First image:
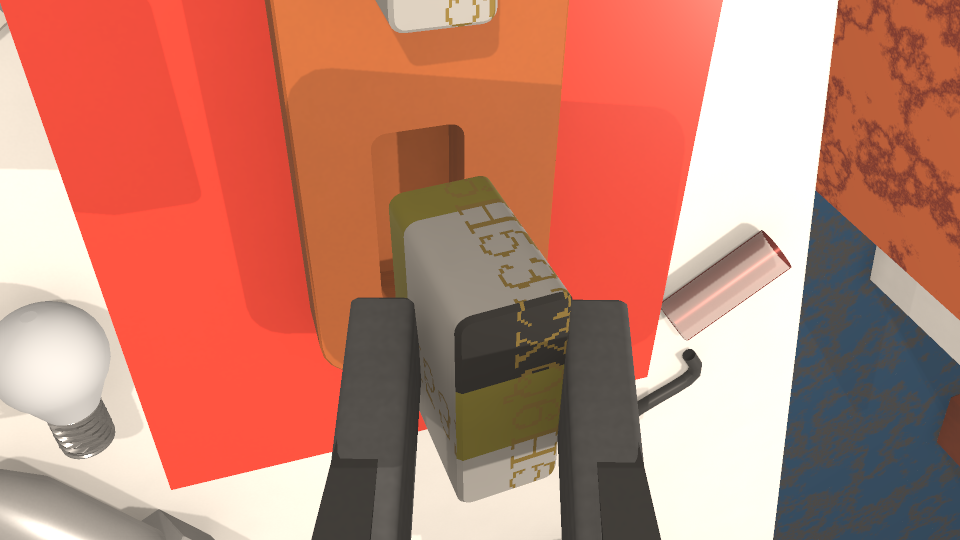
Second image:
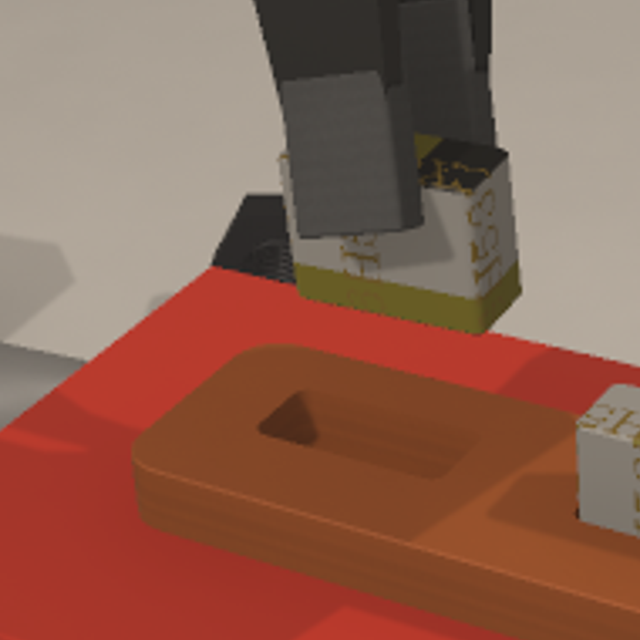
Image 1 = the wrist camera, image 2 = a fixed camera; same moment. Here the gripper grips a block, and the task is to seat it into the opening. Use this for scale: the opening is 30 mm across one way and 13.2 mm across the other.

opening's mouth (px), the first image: (420, 219)
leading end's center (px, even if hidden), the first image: (442, 280)
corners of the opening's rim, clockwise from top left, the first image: (369, 135), (464, 122), (463, 288), (382, 304)
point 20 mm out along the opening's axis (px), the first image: (460, 306)
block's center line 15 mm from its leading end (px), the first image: (487, 364)
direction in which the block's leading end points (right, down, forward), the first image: [-0.37, -0.60, 0.71]
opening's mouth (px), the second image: (367, 433)
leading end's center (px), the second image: (409, 295)
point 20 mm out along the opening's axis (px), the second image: (357, 306)
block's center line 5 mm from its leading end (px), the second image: (405, 263)
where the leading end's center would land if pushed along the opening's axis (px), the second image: (418, 433)
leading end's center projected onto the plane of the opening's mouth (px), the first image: (399, 185)
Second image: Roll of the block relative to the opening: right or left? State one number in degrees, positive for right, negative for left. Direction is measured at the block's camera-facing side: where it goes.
0.9
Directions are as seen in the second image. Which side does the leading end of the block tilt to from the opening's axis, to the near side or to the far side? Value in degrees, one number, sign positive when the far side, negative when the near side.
2.5
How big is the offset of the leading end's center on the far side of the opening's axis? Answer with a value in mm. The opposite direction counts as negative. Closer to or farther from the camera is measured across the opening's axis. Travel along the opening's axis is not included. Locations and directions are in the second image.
-1.1
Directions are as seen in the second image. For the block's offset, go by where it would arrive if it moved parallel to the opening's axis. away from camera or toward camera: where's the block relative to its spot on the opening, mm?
toward camera, 1.1 mm
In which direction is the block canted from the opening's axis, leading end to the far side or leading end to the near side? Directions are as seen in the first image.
near side
